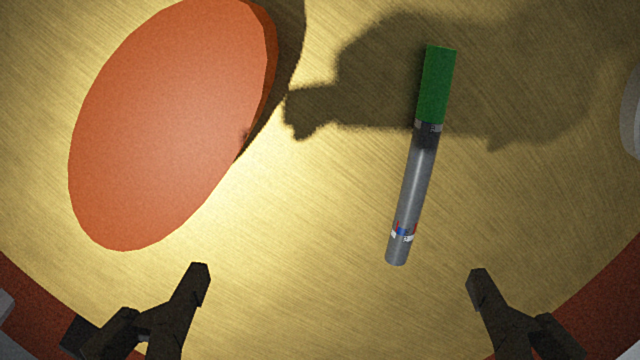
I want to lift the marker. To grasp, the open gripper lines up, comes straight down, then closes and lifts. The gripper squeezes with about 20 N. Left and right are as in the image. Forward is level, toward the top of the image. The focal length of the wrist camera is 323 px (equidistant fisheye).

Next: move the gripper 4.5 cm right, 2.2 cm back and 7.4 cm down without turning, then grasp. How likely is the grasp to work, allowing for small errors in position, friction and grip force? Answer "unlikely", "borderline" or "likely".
borderline

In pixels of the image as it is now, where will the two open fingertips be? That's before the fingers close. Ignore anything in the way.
(321, 216) and (480, 218)

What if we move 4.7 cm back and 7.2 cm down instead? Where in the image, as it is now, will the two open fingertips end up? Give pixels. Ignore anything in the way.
(253, 247) and (414, 251)

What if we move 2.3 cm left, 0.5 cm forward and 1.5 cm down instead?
(170, 236) and (411, 247)
